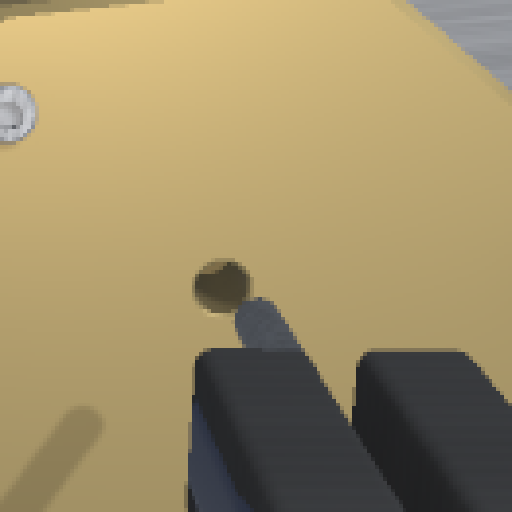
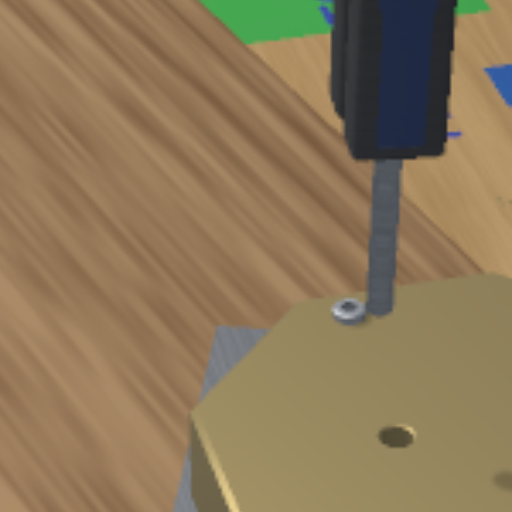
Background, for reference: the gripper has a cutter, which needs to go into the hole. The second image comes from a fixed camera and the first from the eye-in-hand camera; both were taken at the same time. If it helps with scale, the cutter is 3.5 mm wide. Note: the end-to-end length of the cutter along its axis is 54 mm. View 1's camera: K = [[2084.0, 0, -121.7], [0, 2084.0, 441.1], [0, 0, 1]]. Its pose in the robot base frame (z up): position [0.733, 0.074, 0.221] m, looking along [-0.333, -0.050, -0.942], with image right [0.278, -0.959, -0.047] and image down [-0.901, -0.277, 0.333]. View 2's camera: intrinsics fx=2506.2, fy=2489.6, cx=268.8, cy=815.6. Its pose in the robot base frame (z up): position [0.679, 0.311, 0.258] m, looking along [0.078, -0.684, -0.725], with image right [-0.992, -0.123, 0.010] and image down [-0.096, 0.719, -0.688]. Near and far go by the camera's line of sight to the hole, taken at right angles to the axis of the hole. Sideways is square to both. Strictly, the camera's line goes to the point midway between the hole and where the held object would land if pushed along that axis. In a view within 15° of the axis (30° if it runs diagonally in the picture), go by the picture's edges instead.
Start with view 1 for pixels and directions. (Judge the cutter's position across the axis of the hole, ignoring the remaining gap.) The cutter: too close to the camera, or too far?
Too close
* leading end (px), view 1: (256, 318)
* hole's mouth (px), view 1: (222, 288)
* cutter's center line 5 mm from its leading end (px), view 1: (267, 339)
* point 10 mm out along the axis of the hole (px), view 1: (235, 321)
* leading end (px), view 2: (379, 310)
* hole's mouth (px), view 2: (396, 435)
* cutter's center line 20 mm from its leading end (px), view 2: (387, 171)
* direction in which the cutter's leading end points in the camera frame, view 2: [-0.02, 0.72, 0.69]
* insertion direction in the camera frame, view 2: [-0.01, 0.69, 0.73]
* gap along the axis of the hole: 20.6 mm
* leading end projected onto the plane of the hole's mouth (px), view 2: (373, 437)
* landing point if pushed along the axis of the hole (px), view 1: (226, 251)
